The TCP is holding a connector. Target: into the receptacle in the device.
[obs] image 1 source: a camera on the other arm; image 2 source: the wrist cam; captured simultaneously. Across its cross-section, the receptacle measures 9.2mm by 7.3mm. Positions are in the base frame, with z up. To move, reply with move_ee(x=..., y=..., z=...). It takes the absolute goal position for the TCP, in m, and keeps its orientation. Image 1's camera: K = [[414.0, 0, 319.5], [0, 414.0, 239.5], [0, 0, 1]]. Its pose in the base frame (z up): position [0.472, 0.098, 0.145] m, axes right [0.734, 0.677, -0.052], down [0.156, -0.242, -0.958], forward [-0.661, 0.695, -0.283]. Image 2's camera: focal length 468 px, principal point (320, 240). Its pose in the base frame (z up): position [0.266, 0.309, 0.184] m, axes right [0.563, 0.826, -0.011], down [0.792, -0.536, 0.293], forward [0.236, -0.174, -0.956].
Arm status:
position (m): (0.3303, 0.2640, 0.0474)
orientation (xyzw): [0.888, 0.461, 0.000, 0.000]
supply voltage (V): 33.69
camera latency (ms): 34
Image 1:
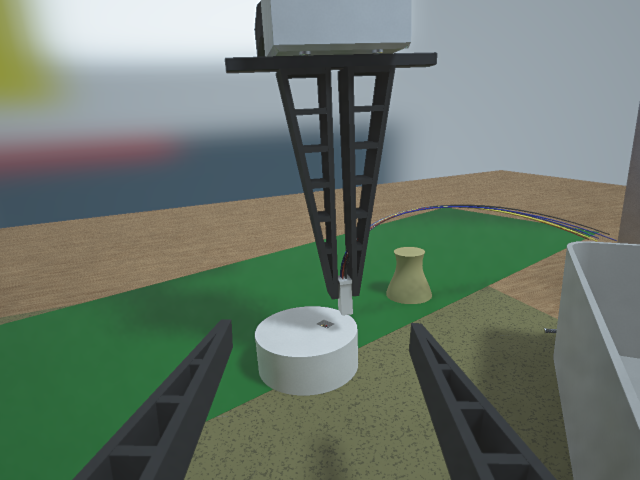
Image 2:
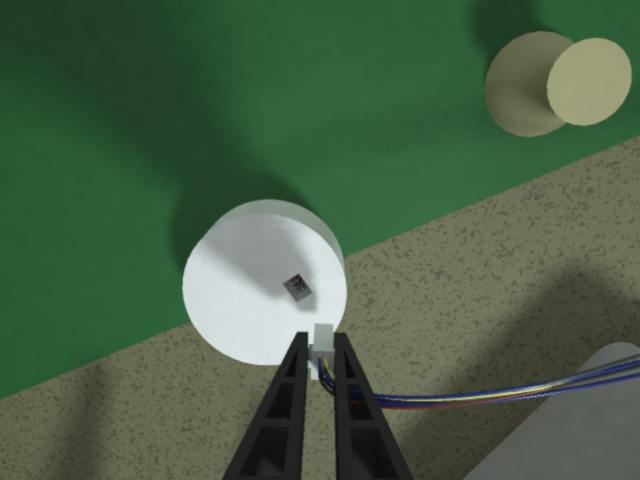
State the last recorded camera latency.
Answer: 34 ms

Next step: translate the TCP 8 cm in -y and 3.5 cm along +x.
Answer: move_ee(x=0.3653, y=0.1840, z=0.0474)
